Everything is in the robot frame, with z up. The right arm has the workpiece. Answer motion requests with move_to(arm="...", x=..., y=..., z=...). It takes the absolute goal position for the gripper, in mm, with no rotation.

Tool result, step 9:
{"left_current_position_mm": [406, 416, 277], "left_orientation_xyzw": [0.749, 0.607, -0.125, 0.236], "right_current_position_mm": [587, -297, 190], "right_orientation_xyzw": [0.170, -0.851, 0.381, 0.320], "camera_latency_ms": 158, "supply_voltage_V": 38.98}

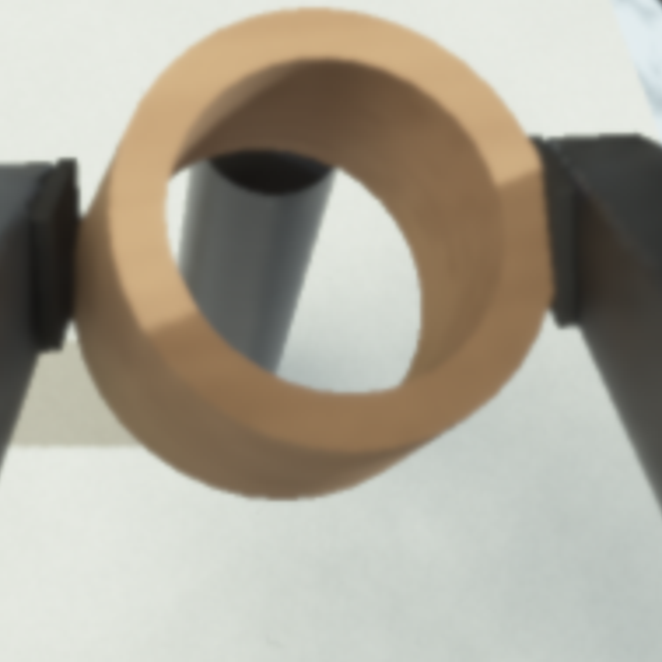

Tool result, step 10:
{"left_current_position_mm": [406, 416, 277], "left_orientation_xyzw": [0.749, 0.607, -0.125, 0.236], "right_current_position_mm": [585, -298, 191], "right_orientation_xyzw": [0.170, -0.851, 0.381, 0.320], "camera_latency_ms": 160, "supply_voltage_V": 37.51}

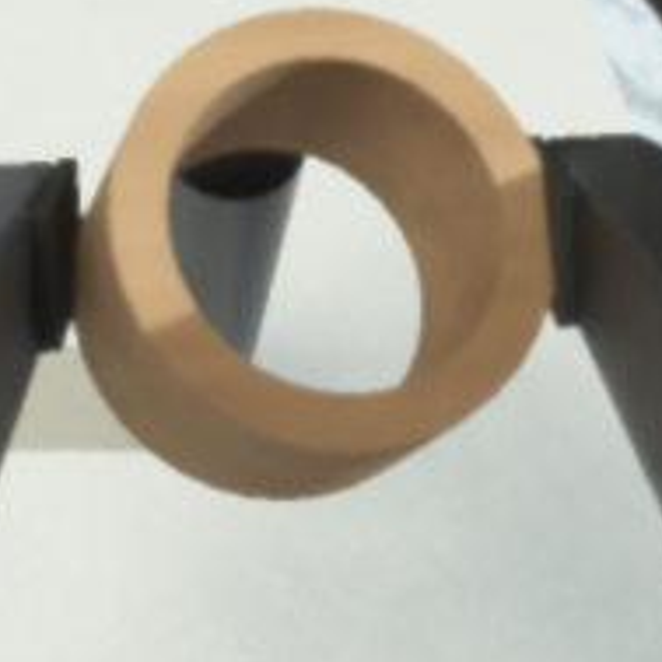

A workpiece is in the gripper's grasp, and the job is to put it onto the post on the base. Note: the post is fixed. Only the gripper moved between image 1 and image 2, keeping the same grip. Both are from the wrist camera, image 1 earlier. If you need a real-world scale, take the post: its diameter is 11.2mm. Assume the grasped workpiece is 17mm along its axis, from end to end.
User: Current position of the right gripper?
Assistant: [585, -298, 191]
